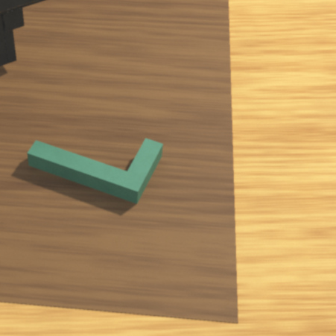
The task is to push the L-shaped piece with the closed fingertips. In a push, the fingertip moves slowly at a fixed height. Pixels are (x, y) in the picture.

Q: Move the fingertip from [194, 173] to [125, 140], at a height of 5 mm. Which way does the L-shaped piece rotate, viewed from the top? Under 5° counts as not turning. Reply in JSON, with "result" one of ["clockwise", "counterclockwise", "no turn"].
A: {"result": "counterclockwise"}
